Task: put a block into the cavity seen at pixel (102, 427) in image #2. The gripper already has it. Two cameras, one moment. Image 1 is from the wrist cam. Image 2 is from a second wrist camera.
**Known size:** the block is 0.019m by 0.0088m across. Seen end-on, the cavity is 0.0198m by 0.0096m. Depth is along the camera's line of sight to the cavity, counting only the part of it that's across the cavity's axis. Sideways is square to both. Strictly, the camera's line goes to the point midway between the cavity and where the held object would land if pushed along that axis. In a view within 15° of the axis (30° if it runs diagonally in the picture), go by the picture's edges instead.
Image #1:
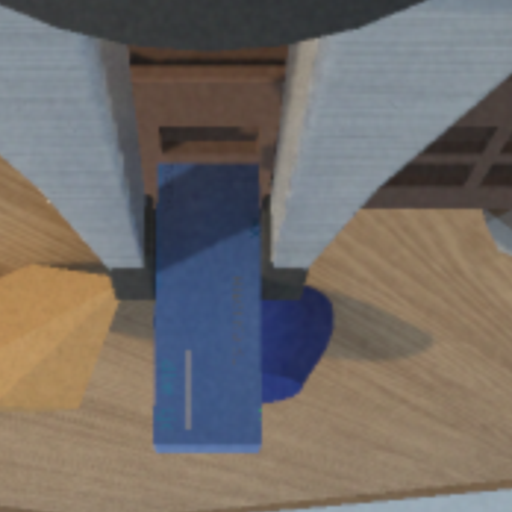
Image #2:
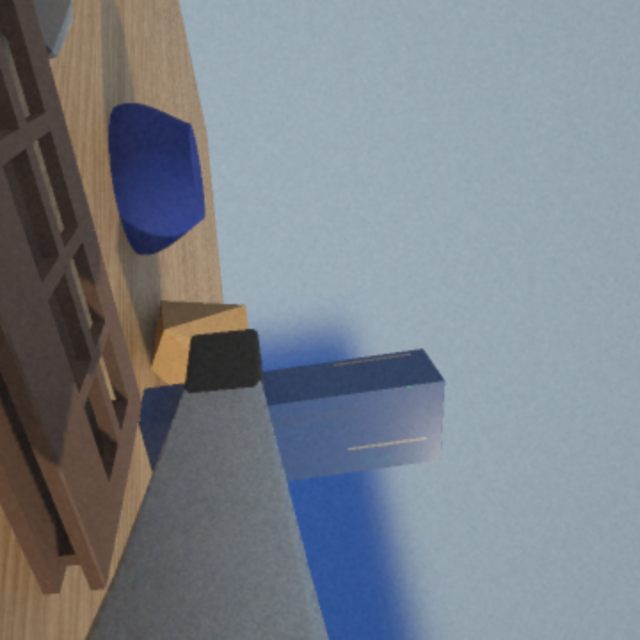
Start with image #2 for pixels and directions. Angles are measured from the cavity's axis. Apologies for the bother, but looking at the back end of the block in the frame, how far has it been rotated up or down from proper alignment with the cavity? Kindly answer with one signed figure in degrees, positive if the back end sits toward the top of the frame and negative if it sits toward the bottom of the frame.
+2°

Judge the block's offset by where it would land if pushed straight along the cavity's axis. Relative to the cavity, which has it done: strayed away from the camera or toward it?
toward

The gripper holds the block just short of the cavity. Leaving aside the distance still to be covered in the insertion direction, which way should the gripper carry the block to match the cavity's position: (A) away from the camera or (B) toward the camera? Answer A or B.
A
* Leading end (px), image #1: [208, 174]
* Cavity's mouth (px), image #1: [209, 140]
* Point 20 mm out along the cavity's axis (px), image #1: [209, 233]
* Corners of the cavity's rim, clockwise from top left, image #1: [158, 126], [260, 126], [257, 154], [161, 154]
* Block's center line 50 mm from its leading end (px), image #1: [207, 432]
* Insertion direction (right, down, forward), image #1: [0.00, -0.98, 0.21]
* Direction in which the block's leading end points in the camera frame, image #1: [0.00, -0.99, 0.17]
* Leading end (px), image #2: [151, 443]
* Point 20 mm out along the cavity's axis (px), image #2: [201, 416]
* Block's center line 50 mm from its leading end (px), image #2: [415, 406]
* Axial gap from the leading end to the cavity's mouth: 10.5 mm
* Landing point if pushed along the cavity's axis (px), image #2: [97, 449]
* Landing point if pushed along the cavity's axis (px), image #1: [208, 125]
